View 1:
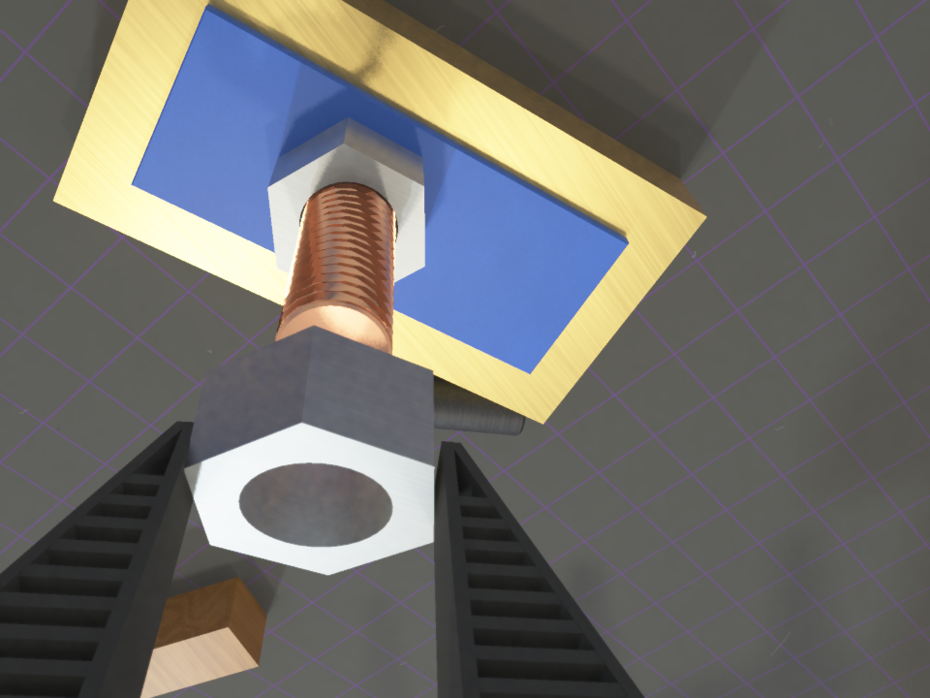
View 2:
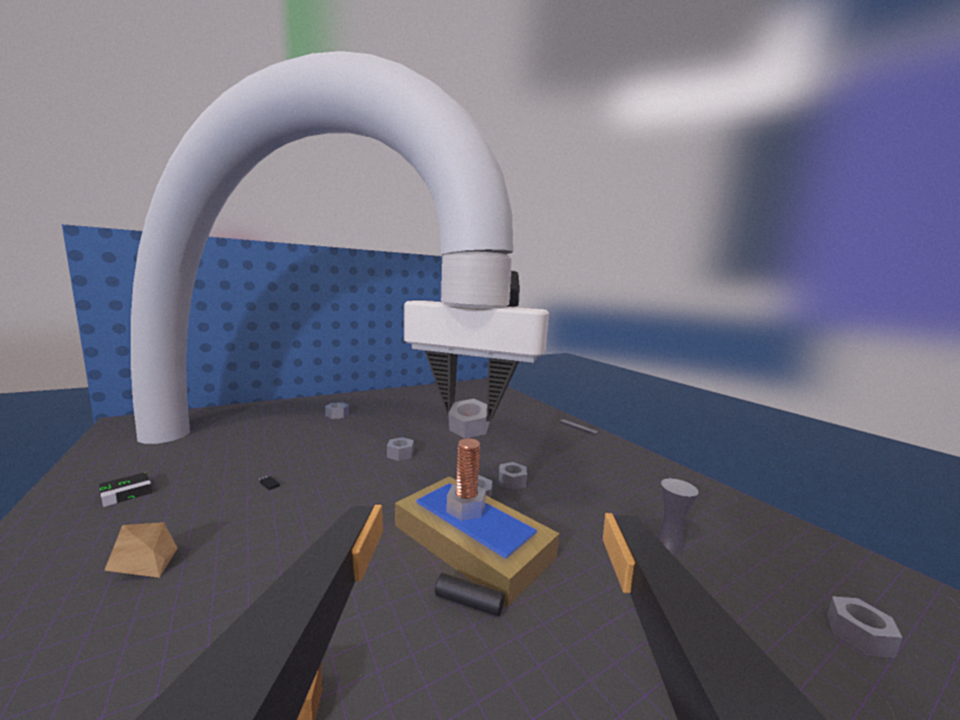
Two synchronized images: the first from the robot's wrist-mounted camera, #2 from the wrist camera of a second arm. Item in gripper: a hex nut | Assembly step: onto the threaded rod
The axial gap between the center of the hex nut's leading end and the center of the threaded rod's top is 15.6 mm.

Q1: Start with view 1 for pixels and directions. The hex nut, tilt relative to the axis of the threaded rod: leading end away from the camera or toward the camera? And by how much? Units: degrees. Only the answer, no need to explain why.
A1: 14° toward
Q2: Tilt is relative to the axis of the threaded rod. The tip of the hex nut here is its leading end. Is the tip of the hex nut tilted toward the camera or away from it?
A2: toward
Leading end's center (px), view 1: (326, 410)
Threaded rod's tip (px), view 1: (333, 353)
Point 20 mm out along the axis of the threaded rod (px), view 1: (324, 428)
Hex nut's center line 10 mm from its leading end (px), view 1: (320, 465)
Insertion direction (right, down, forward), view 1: [-0.06, -0.54, 0.84]
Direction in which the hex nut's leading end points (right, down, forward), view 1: [-0.03, -0.73, 0.69]
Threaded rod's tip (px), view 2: (469, 442)
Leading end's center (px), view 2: (469, 426)
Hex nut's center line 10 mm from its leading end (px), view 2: (469, 416)
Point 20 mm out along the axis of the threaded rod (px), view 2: (470, 421)
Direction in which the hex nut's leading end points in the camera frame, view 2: [0.02, 0.90, 0.43]
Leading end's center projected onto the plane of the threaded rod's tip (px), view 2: (469, 442)
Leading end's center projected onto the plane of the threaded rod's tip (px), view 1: (333, 353)
